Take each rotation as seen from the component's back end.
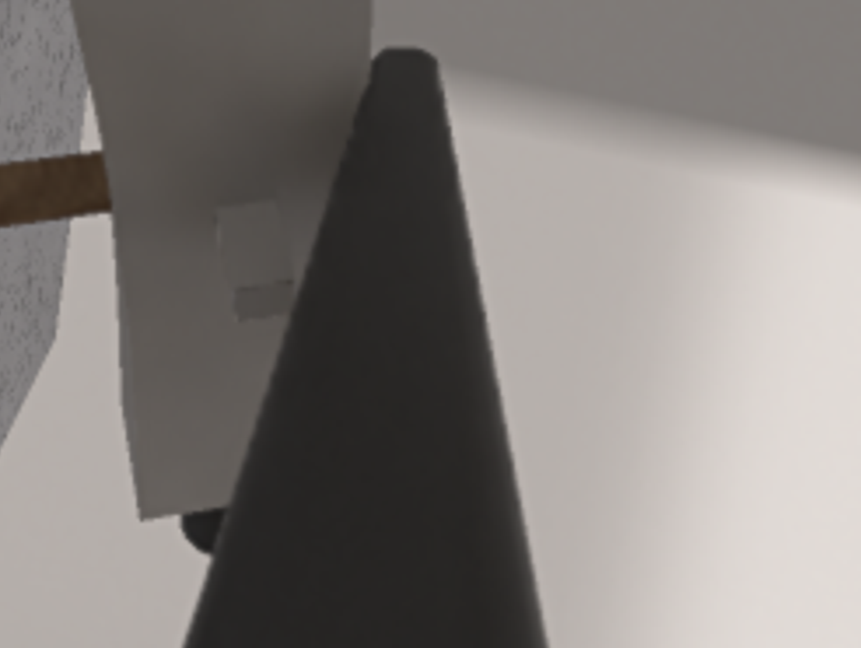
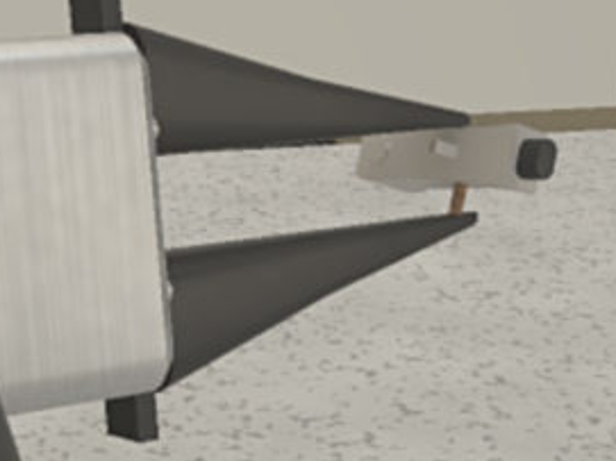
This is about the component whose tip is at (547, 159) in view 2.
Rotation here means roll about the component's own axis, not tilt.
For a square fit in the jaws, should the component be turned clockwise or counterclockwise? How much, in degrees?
clockwise, 19°
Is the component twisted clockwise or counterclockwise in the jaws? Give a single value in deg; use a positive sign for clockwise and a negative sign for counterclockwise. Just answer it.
-19
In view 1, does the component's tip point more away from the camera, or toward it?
away
